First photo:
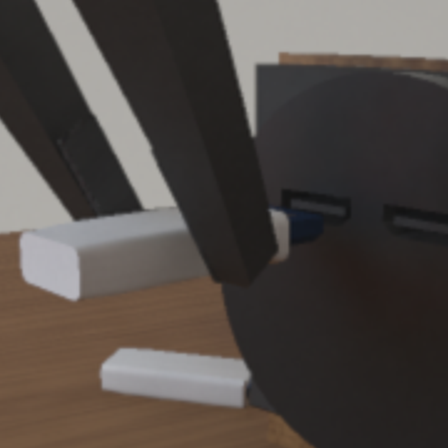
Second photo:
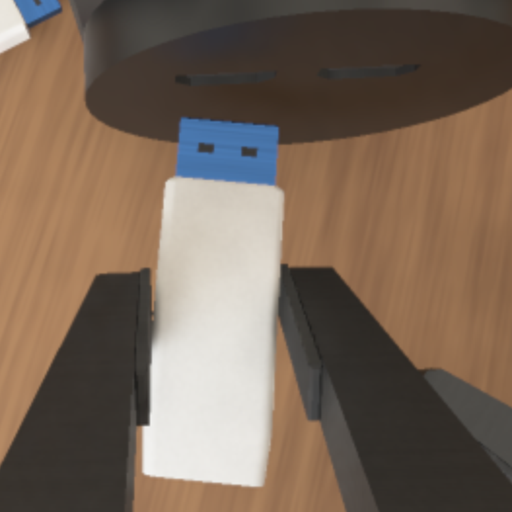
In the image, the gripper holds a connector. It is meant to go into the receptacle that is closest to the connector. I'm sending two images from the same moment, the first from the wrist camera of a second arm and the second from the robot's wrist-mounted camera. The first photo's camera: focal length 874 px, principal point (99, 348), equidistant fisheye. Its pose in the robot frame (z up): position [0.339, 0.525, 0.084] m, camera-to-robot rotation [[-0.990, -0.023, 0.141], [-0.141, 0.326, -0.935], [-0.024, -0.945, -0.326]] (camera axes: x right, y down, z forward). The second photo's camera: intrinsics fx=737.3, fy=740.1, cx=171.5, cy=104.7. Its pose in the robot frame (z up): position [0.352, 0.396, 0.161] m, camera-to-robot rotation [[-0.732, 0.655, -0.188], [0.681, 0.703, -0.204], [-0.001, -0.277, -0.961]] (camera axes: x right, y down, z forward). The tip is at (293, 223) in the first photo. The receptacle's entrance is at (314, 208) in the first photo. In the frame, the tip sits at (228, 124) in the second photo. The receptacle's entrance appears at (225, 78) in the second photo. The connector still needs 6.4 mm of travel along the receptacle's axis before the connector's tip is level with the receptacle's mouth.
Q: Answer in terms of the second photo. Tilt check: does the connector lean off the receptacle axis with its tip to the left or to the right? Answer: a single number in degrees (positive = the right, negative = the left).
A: 8
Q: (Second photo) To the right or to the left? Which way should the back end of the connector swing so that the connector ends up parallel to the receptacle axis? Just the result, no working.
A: Right
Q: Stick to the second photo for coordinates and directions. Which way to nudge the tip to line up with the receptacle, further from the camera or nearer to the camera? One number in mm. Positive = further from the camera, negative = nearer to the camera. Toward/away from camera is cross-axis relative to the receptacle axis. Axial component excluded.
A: -1.8
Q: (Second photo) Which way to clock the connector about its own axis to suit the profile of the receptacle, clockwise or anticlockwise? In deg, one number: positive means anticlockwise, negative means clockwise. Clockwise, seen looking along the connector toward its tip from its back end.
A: 0
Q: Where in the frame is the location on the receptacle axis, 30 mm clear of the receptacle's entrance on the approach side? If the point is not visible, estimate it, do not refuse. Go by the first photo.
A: (197, 232)
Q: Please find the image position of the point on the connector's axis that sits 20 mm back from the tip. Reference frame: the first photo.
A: (201, 238)
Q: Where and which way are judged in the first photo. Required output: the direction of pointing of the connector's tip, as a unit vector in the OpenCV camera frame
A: [0.83, -0.20, 0.52]
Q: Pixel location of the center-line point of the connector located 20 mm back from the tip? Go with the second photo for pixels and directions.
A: (218, 264)
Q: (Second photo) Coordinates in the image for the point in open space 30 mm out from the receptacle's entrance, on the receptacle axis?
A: (240, 291)
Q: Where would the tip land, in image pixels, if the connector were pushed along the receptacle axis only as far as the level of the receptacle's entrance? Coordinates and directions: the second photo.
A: (225, 82)
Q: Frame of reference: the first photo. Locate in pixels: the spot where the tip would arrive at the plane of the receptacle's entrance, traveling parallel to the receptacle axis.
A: (315, 218)
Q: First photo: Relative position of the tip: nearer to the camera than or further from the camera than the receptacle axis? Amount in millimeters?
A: 0.4 mm further
